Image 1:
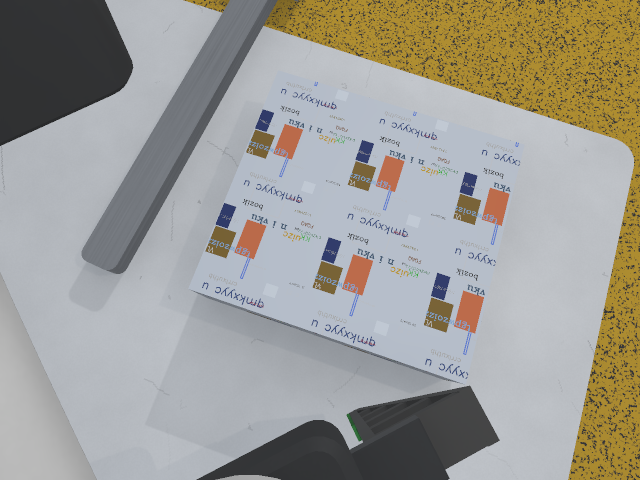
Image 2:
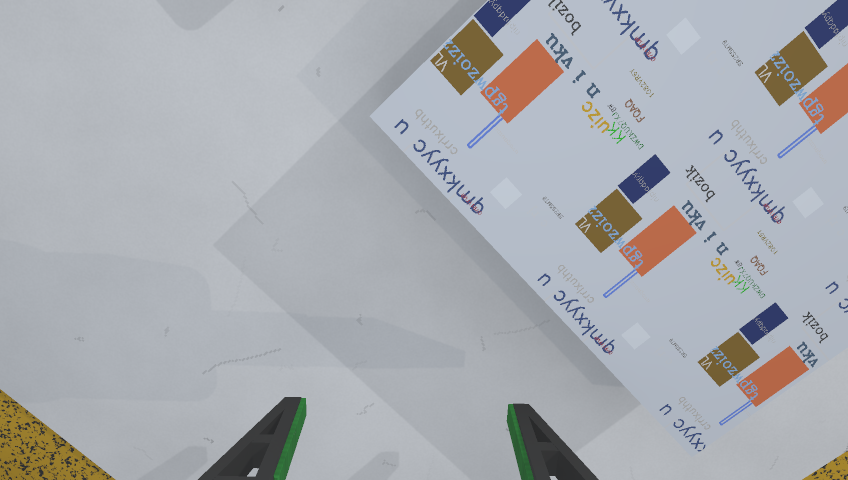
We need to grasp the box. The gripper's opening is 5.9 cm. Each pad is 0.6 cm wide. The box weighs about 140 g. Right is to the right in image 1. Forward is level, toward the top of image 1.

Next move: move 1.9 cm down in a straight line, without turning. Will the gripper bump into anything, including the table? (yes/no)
no
